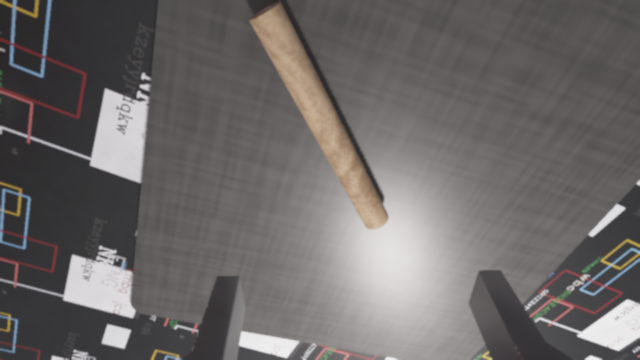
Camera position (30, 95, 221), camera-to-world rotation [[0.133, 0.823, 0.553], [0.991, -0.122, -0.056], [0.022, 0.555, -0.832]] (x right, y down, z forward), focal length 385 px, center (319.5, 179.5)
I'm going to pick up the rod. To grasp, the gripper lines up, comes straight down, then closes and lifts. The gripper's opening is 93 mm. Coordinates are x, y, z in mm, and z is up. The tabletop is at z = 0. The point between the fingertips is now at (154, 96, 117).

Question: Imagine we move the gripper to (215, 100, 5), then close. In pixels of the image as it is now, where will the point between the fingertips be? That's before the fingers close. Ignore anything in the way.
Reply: (354, 224)

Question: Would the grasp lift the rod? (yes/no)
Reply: no

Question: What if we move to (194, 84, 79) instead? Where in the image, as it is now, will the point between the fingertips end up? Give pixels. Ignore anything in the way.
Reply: (335, 285)

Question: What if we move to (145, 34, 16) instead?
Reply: (240, 161)
